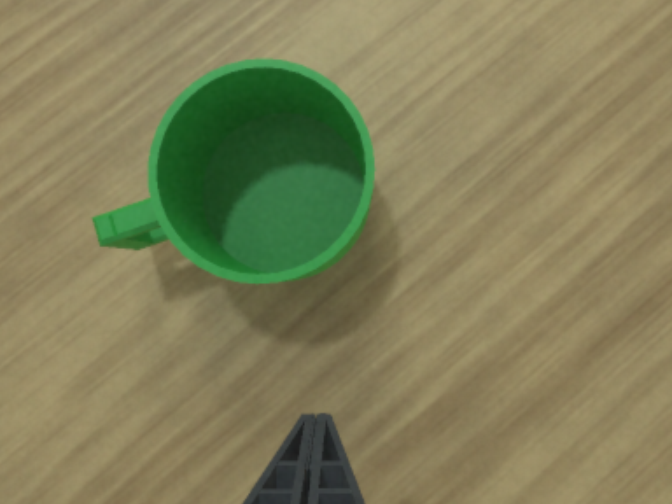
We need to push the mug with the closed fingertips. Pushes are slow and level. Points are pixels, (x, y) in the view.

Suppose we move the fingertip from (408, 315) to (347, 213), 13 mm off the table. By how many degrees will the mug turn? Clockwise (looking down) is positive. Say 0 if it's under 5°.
-9
